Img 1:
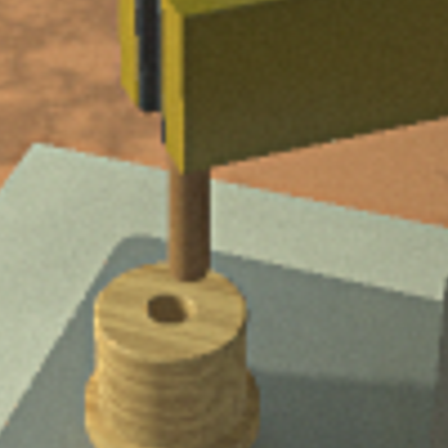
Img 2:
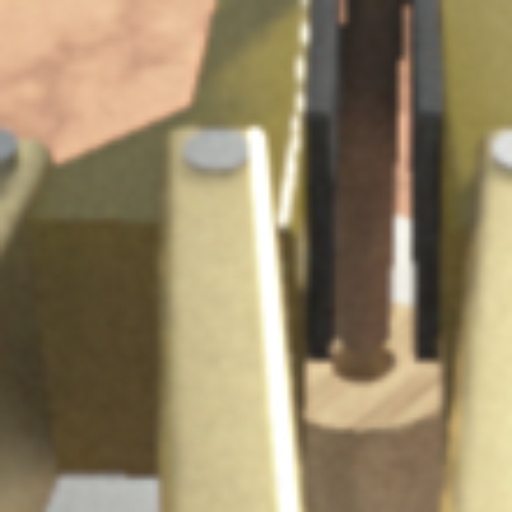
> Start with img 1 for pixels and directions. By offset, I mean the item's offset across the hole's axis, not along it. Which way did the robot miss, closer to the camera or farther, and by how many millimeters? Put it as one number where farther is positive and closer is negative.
+1.1 mm
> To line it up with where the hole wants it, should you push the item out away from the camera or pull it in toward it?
Pull in
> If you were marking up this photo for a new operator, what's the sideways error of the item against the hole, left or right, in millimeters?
Right, 2.6 mm
